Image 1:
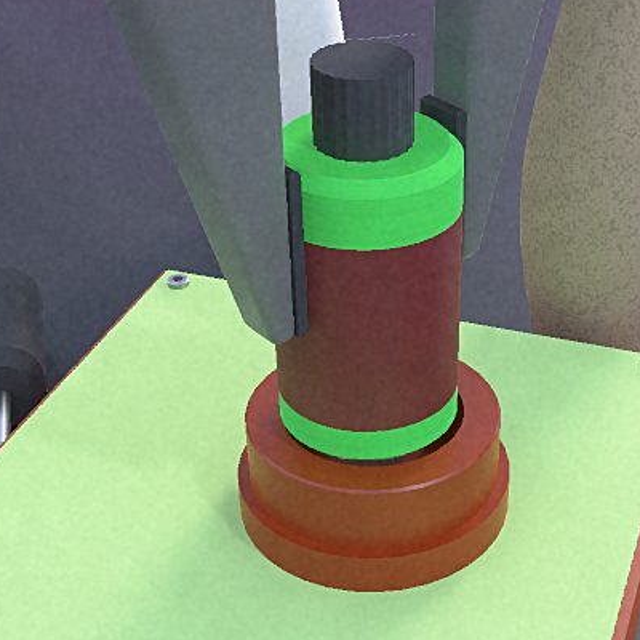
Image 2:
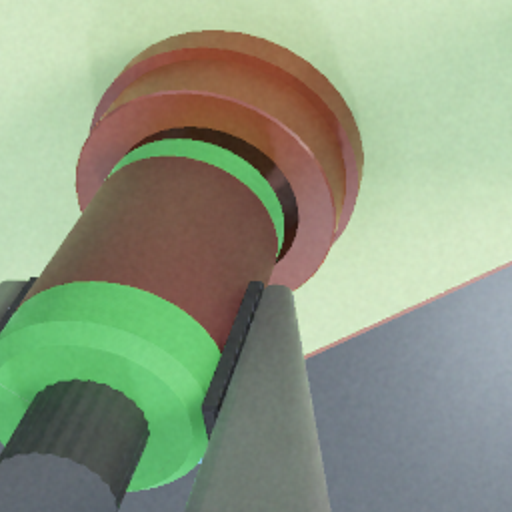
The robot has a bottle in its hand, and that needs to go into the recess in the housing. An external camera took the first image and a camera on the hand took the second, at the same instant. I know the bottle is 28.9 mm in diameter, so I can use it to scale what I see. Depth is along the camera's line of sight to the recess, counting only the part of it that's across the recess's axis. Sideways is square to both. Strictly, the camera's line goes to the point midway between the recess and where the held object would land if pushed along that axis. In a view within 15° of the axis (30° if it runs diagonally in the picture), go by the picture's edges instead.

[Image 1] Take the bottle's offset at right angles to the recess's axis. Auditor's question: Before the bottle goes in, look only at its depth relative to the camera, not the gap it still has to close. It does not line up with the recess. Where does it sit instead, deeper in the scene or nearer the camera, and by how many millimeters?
Nearer the camera, 1 mm

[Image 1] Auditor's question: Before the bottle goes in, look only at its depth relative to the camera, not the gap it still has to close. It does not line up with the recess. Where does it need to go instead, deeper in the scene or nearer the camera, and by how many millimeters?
Deeper in the scene, 1 mm

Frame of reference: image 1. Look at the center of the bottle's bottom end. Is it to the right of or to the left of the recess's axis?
Left
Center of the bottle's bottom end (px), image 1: [368, 413]
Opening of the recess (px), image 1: [373, 409]
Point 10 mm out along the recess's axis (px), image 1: [372, 359]
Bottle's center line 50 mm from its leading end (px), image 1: [363, 131]
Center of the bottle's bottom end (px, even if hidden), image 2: [198, 211]
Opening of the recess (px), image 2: [206, 208]
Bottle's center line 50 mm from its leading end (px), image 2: [86, 430]
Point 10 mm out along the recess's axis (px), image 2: [189, 242]
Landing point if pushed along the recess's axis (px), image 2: [198, 210]
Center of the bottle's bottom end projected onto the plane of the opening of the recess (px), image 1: [368, 414]
